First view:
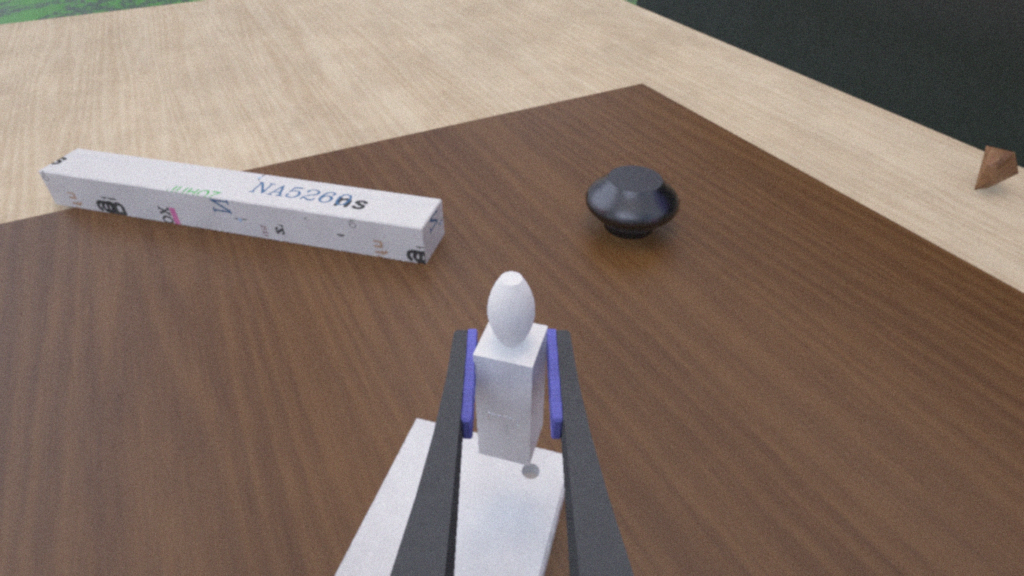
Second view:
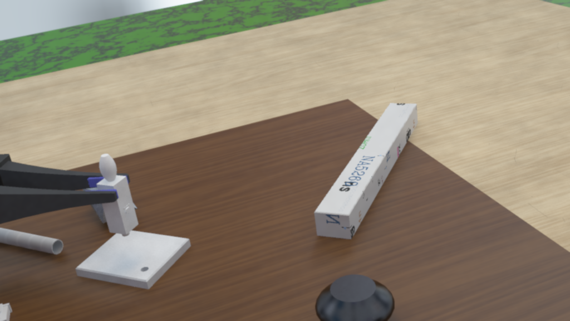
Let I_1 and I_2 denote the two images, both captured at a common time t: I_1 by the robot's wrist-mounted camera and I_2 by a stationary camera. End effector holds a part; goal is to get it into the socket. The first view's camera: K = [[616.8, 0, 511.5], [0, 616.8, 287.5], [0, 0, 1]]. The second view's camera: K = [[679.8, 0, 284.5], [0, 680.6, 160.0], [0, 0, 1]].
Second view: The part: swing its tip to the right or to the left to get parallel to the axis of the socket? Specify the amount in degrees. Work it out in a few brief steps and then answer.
Tip at [125, 234]
50 mm back along its center line: [107, 165]
If it were straight, that would be at [107, 165]
The difference has a component of 0.0 px to the right
At about 1.66 px/mm, that's 0.0 / 1.66 = 0.0 mm
Its upper end leans asin(0.0 / 50) = 0° that way
Answer: 0°
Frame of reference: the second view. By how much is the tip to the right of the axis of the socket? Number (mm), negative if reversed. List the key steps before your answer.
Tip at [125, 234], socket at [144, 269]
Gap along the axis ≈ 23.6 mm
Pushed straight in, it lands at [133, 264]
Its miss has a component of 9.1 px to the left
Scale that way ≈ 1.56 px/mm
Offset = 9.1 / 1.56 = 5.8 mm
Answer: -5.8
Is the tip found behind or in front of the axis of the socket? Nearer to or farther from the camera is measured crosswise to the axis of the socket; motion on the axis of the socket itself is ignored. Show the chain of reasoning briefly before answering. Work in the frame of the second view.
The second view: tip at [125, 234], socket at [144, 269]
The first view: tip at [511, 449], socket at [530, 471]
Let g be the gap along the axis, d the offset away from the second view's camera, and s the offset to the right in the second view
s ≈ -5.9 mm
In the second view it looks 25.0 mm out along the axis: 0.85 g + 0.52 d = 25.0
In the first view it looks -5.2 mm across the axis (right is positive): -0.87 d - 0.5 s = -5.2
Solving: g = 23.7 mm, d = 9.4 mm
Answer: behind
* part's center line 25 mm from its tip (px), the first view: [511, 385]
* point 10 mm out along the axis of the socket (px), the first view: [531, 450]
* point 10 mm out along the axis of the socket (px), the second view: [141, 256]
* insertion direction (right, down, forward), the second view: [0.13, 0.90, 0.42]
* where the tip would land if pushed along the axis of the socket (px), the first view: [511, 499]
